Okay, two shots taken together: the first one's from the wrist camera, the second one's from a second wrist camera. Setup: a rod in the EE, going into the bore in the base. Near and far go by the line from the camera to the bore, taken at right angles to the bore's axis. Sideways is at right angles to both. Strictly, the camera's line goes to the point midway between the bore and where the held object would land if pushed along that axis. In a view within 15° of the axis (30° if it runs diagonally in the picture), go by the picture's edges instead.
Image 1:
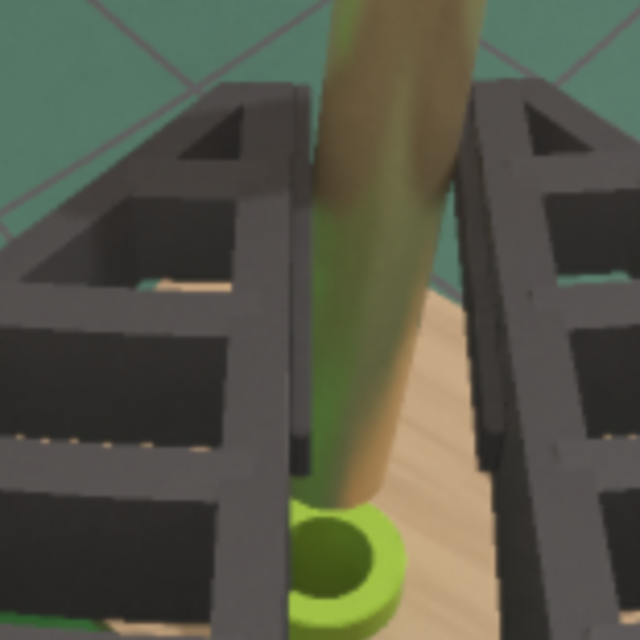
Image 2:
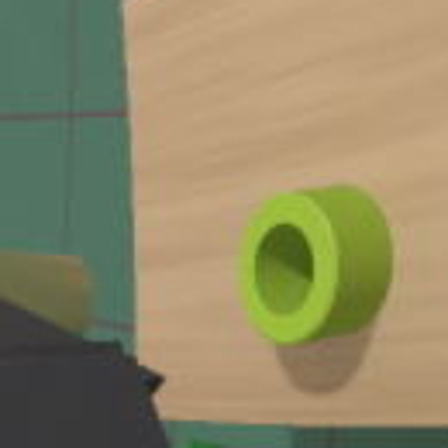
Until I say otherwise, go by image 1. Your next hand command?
Swing the rod's rear end 4 deg to the left and 6 deg toward the viewer, pivoting on its tip. Move the rod 1.6 mm away from the viewer. Then slide it straight in.
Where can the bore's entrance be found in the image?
(324, 557)
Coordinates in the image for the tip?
(330, 466)
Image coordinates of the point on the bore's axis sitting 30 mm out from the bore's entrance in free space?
(326, 431)
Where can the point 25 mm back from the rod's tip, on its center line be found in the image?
(361, 296)
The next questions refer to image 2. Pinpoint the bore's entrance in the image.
(283, 269)
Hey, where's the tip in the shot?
(65, 307)
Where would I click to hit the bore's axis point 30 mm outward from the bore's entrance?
(19, 299)
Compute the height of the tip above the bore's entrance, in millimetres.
26.1
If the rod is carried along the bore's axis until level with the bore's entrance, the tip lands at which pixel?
(292, 278)
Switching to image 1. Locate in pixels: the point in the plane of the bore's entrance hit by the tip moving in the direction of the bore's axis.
(328, 571)
